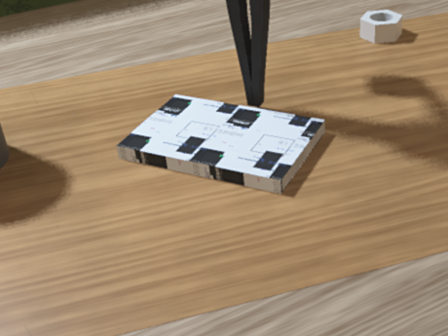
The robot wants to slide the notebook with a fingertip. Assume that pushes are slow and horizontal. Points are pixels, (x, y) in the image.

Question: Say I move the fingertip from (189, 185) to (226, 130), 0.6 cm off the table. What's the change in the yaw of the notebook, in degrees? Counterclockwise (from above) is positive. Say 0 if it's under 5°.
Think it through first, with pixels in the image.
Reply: In the image, it goes mostly up.
The center of mass is at (222, 138).
The push's line passes through the center of mass.
Pushing up, through the center of mass, slides it with almost no turn.
Answer: 0
